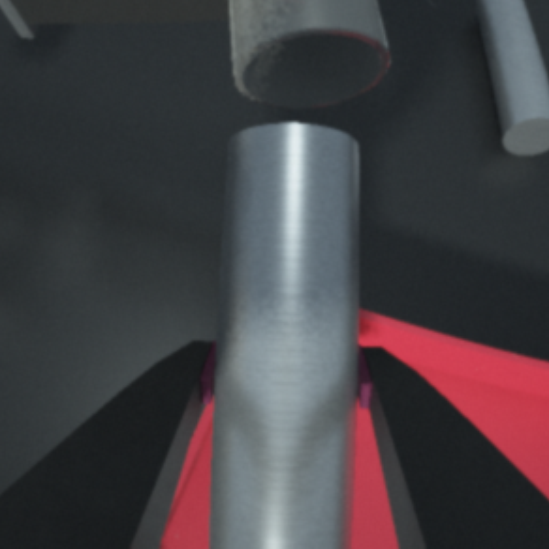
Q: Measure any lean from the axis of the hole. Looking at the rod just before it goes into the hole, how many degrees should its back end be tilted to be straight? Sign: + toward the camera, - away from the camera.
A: +1.8°
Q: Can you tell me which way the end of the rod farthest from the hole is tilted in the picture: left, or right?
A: Left
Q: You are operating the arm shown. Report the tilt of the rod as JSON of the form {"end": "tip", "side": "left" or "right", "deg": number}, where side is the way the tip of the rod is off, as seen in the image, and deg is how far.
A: {"end": "tip", "side": "right", "deg": 7.8}
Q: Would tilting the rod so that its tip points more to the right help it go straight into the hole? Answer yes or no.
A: no
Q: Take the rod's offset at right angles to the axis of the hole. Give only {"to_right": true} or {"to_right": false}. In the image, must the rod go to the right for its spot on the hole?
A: {"to_right": true}
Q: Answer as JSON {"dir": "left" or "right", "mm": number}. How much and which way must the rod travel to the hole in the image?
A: {"dir": "right", "mm": 6.0}
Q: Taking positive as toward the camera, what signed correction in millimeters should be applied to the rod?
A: +8.7 mm
